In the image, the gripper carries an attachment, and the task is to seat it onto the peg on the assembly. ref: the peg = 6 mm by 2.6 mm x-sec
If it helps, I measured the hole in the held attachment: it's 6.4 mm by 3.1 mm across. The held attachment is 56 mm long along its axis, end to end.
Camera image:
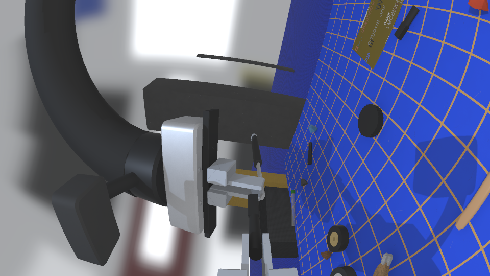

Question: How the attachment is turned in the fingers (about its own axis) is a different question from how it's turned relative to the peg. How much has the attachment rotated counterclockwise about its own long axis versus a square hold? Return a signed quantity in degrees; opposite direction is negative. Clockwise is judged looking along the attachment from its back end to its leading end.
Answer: 7

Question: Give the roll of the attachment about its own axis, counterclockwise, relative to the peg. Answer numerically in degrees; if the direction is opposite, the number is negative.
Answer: 29

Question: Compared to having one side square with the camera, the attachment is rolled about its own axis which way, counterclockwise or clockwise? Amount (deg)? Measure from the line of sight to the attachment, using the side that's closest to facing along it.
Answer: 4° counterclockwise

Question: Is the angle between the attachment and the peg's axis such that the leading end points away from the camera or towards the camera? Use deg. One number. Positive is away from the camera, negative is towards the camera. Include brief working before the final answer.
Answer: If it were straight, the attachment would be seen about 37° from end-on
It's seen about 39° from end-on
Its back end leans 39 - 37 = 2° away from the camera, so its leading end points towards the camera
Final answer: -2
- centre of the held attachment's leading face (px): [253, 199]
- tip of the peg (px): [262, 197]
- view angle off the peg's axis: 37°
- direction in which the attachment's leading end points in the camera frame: [0.02, -0.37, 0.93]
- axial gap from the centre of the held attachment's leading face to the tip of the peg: 3.2 mm
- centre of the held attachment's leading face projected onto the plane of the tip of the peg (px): [253, 196]
